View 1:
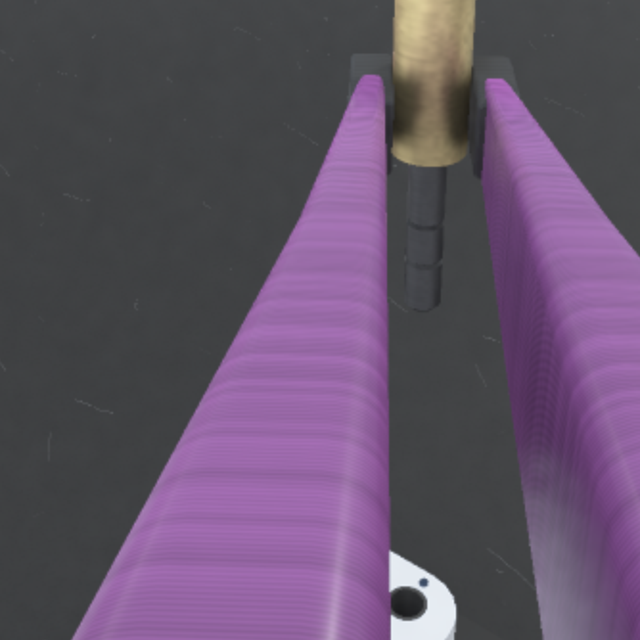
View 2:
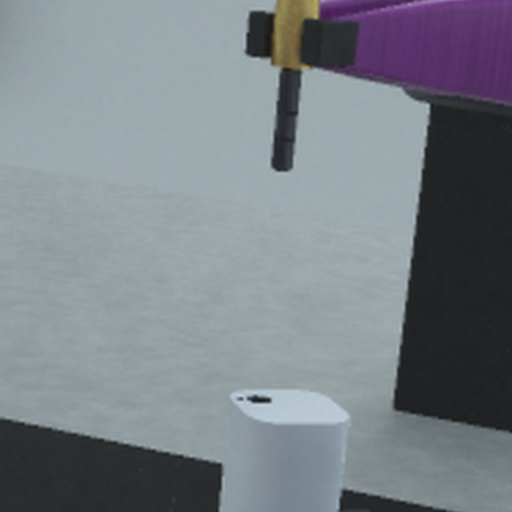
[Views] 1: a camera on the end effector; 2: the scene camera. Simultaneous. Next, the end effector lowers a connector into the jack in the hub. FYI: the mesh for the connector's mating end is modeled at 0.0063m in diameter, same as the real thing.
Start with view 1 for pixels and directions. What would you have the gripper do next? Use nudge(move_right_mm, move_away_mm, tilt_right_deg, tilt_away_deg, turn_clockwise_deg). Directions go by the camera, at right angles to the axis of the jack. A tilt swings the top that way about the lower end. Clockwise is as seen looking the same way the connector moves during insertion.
nudge(-0.1, -0.1, 0, 0, 0)
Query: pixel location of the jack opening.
(406, 603)
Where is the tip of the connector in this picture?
(422, 304)
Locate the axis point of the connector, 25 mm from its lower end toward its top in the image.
(427, 176)
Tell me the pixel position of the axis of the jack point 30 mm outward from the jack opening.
(412, 486)
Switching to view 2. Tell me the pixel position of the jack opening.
(259, 399)
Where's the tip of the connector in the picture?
(281, 170)
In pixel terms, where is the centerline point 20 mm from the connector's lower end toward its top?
(288, 102)
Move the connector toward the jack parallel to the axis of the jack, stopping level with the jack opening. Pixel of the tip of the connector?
(258, 399)
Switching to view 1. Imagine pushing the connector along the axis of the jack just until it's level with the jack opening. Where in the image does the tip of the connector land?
(407, 602)
